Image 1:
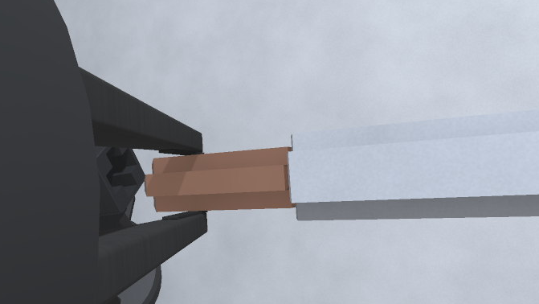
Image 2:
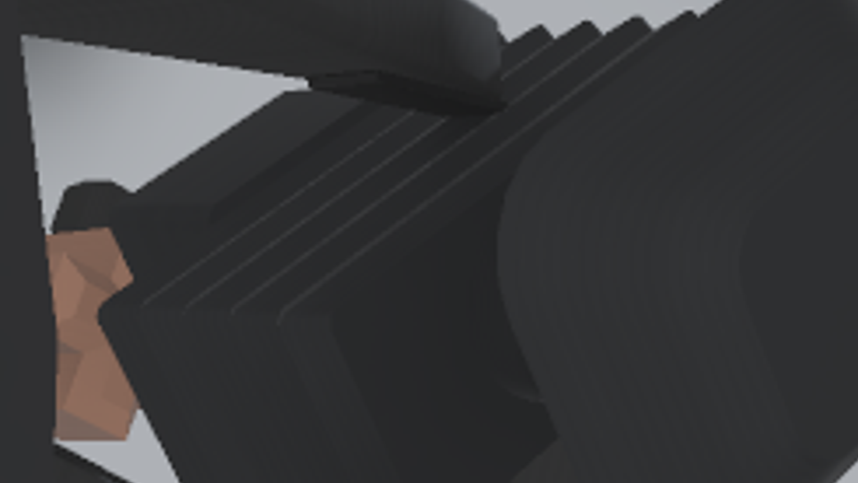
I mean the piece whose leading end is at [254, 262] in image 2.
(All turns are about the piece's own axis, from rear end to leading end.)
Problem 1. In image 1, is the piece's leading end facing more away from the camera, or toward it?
toward
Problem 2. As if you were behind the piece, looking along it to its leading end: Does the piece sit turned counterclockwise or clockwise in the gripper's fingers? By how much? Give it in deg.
29 deg counterclockwise
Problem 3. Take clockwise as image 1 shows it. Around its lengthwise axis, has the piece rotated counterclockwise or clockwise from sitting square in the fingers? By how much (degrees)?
29 deg clockwise
